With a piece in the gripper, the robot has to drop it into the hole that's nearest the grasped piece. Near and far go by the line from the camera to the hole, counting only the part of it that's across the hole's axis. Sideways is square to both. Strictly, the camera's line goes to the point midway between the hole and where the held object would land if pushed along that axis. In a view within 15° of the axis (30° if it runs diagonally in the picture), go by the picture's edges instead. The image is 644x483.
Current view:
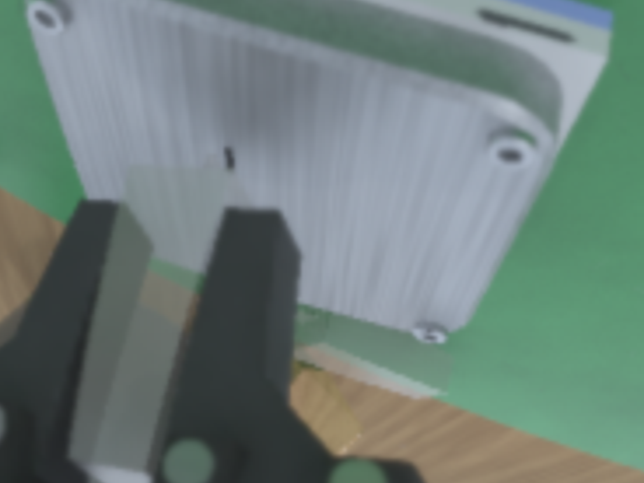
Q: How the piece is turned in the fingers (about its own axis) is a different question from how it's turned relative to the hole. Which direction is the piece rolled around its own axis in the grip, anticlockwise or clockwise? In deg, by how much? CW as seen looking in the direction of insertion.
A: Can't tell exactly from this view: probably between 10° clockwise and 26° anticlockwise. I'd look again from closer, or from another side.
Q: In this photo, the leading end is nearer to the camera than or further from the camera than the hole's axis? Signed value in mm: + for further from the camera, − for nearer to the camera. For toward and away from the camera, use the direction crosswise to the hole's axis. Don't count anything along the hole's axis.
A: -1.5
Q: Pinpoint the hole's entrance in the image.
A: (229, 160)
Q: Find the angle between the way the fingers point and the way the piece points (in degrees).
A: 0
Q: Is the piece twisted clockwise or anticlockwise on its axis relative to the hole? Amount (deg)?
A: Can't tell exactly from this view: somewhere between 12° anticlockwise and 48° anticlockwise. A closer look or another angle would help.
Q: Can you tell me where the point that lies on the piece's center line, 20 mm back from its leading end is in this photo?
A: (174, 311)
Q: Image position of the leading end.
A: (218, 168)
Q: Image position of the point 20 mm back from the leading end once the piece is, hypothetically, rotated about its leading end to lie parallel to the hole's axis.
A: (163, 313)
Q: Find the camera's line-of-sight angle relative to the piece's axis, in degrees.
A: 56
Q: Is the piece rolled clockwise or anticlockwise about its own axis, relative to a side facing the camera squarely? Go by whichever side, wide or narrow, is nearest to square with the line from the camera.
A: anticlockwise
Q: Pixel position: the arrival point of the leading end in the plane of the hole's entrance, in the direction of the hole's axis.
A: (225, 152)
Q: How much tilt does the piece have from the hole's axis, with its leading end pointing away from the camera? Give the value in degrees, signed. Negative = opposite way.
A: +6
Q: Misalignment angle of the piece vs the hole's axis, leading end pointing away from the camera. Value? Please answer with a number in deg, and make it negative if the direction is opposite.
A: +6
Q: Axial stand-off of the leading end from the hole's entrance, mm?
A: 2.4 mm
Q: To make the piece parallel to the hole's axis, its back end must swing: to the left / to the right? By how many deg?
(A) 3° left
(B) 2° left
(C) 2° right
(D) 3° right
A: A
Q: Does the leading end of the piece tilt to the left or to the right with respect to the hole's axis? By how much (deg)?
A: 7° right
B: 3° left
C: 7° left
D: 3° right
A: B
